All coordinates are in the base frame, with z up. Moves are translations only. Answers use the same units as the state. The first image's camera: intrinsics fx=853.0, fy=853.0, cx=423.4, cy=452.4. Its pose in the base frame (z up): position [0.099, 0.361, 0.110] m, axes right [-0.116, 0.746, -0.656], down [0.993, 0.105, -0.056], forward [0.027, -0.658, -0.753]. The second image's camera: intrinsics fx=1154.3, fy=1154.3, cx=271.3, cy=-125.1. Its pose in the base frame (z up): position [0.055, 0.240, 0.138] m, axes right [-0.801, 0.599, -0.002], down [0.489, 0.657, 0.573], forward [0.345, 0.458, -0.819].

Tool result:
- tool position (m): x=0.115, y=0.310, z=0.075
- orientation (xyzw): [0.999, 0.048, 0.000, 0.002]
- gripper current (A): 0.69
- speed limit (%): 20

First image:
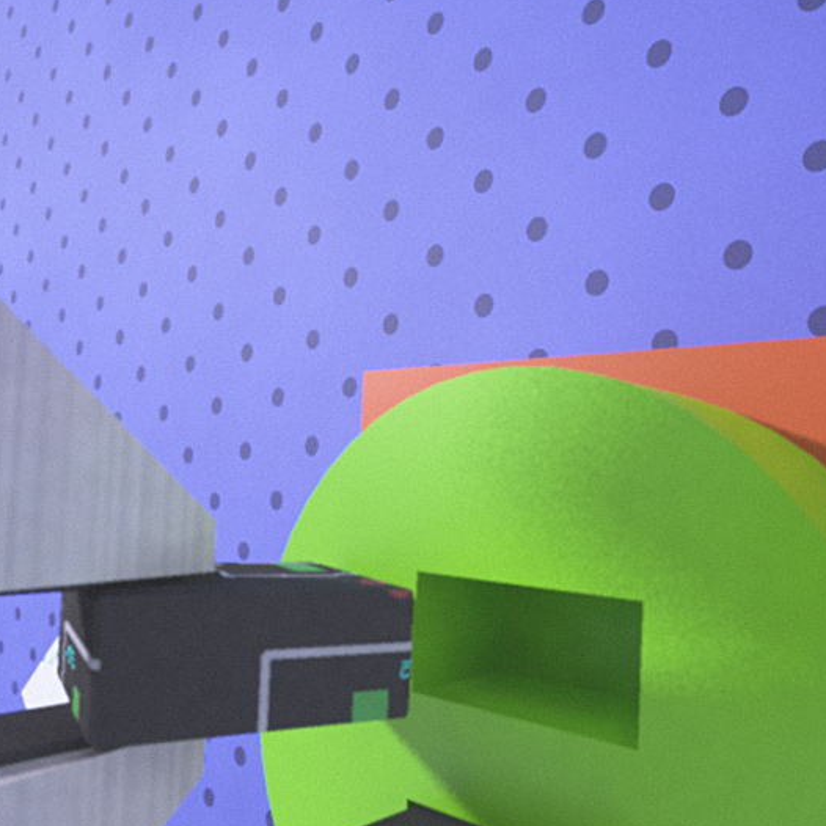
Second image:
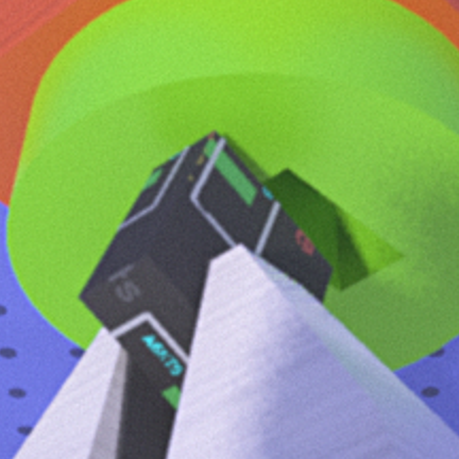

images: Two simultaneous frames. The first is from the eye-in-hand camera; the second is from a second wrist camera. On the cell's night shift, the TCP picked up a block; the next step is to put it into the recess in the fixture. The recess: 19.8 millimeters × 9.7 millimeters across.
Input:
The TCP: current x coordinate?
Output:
0.115 m

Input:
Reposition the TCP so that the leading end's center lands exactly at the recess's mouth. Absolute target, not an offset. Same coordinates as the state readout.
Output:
x=0.114, y=0.322, z=0.070

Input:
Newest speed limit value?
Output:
20%
